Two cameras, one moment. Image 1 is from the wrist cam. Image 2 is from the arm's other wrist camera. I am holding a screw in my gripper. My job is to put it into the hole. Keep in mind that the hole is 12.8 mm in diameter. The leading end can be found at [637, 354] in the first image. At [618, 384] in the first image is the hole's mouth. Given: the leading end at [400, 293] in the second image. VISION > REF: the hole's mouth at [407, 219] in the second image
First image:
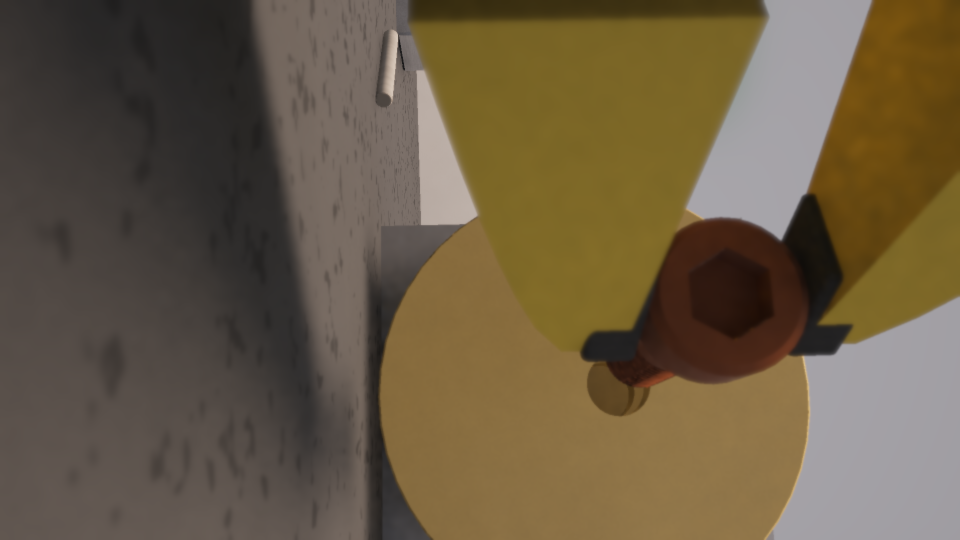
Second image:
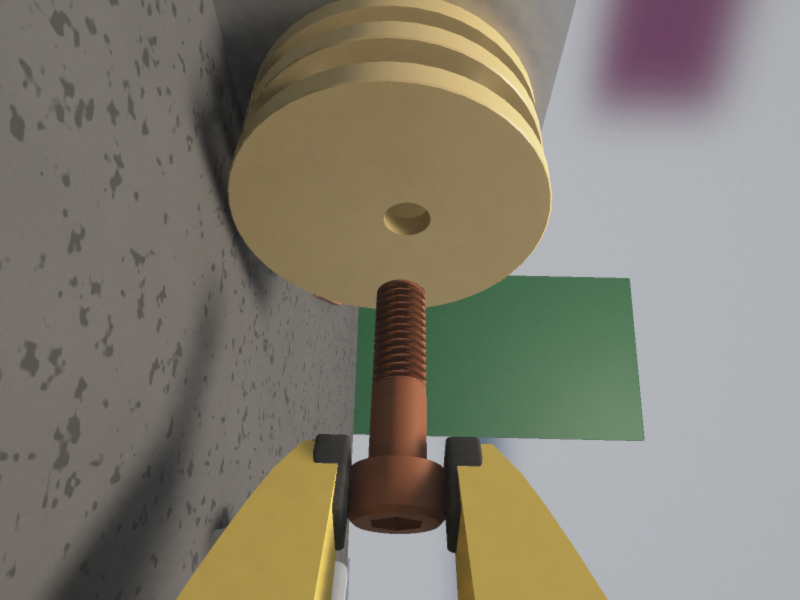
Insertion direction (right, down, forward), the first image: [-0.02, 0.22, 0.97]
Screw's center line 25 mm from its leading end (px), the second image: [398, 387]

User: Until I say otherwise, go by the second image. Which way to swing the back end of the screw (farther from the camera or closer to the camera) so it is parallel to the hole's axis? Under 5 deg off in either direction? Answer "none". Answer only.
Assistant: none

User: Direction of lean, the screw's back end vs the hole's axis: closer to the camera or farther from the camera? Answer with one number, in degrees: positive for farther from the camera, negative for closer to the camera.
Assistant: 0
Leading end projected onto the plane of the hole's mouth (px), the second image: [402, 212]

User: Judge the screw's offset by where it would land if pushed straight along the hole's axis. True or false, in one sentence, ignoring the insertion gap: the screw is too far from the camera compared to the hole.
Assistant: False, it is not too far from the camera.

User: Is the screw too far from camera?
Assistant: No
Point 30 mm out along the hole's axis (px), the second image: [405, 311]
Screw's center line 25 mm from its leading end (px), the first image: [672, 331]
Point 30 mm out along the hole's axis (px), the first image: [650, 366]

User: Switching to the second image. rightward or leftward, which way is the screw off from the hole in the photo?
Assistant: leftward

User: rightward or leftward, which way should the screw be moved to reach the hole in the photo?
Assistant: rightward
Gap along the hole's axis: 26.5 mm
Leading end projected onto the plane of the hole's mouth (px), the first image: [611, 371]
